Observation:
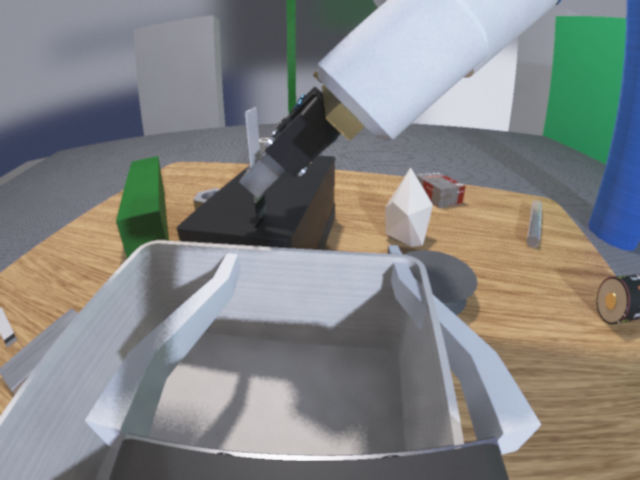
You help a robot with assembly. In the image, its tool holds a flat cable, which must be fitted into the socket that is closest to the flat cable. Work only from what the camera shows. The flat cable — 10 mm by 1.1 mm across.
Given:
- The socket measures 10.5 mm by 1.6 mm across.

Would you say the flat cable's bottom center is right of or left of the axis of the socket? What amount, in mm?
right, 2 mm

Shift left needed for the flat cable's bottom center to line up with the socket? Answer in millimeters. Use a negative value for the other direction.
2

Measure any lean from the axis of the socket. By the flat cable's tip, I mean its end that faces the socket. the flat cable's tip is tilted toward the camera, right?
no

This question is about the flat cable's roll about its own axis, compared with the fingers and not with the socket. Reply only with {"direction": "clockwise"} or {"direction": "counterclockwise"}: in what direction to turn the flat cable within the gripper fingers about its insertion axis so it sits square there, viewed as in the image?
{"direction": "counterclockwise"}

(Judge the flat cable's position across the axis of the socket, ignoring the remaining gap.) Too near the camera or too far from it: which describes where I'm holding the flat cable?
Too far from it.

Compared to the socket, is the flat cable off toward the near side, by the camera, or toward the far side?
Toward the far side, 6 mm.

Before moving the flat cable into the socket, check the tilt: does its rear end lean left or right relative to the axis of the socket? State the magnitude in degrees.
left, 1 degree

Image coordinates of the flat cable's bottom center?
(261, 215)

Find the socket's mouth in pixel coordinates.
(258, 222)

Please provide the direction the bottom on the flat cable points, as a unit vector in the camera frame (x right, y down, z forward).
[0.01, 0.82, 0.57]

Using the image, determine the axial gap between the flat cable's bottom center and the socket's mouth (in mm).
1 mm

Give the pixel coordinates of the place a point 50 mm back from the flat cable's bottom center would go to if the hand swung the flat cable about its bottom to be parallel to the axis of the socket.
(254, 119)

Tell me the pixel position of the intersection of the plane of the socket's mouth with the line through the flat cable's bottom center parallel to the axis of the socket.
(261, 217)
